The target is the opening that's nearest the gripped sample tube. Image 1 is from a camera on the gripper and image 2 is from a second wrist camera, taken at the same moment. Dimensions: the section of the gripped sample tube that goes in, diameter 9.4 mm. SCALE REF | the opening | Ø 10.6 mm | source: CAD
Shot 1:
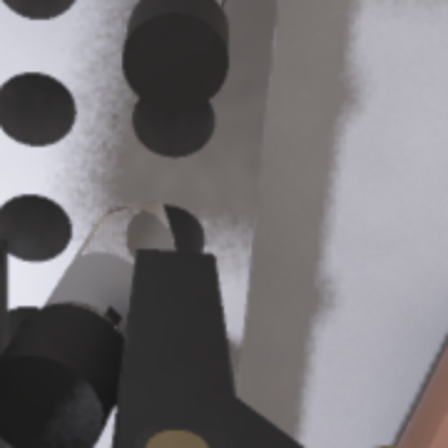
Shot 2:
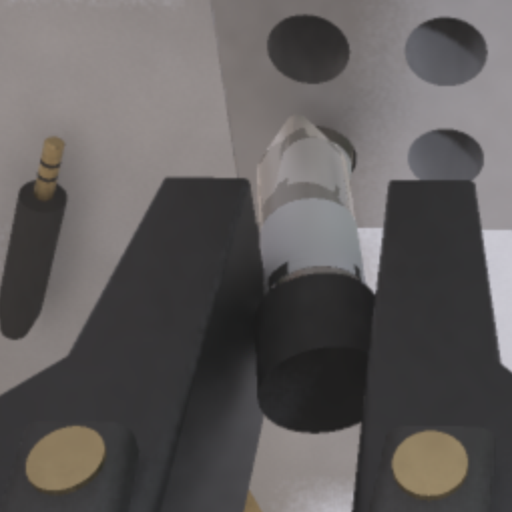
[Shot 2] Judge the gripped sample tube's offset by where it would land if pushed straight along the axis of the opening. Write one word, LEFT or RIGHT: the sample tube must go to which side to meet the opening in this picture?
LEFT
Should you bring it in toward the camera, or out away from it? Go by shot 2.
Out away from it
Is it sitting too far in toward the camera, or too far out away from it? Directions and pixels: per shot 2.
Too far in toward the camera
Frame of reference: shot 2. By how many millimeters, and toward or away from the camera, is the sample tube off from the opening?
2 mm toward the camera.
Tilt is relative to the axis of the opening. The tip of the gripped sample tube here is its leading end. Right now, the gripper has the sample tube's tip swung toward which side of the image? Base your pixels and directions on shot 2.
Left
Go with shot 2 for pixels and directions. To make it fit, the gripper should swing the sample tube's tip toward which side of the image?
Right
